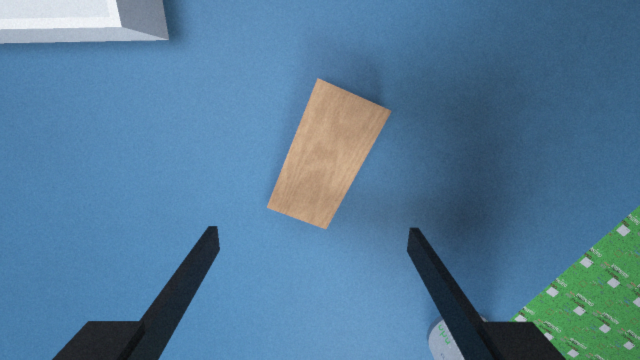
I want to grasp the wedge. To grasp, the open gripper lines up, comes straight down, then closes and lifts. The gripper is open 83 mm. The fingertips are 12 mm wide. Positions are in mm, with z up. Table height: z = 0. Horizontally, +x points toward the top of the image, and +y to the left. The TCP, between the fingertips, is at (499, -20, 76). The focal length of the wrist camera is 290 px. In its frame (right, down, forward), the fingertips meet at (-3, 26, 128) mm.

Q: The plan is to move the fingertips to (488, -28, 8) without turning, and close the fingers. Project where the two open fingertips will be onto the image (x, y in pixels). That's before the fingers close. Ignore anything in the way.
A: (265, 199) and (388, 200)

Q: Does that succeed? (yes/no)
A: no

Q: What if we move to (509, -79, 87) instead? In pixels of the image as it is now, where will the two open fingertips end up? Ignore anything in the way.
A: (359, 226) and (566, 227)

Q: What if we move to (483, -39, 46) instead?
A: (275, 234) and (423, 234)
